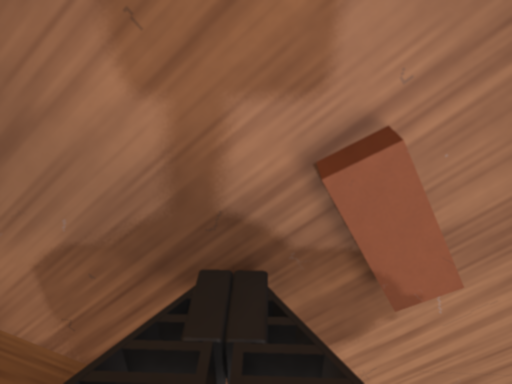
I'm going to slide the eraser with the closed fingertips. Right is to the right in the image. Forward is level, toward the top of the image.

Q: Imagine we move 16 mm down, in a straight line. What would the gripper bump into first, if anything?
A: The table

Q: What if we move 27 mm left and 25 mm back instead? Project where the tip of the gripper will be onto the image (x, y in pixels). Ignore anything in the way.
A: [160, 341]

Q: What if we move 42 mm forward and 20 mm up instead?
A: [217, 211]

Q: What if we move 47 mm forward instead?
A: [228, 154]
